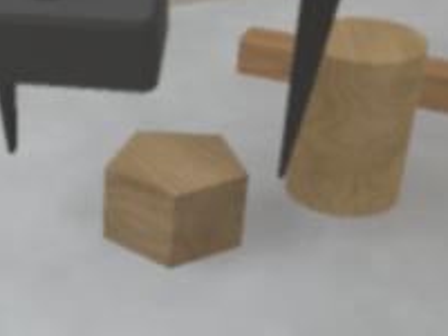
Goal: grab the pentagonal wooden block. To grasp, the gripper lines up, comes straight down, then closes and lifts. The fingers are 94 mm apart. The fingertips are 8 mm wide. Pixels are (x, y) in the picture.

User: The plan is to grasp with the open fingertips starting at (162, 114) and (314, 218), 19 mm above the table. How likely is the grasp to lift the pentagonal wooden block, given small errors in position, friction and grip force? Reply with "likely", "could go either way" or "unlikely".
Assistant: unlikely
